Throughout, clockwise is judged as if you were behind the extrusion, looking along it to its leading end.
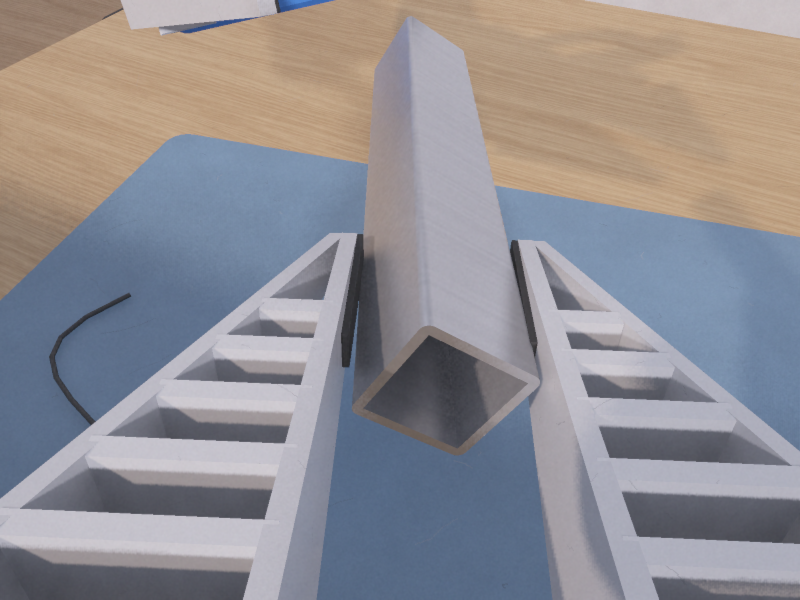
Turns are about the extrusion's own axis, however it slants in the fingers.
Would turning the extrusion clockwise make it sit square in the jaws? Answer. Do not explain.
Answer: No

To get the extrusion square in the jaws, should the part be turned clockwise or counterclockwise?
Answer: Counterclockwise
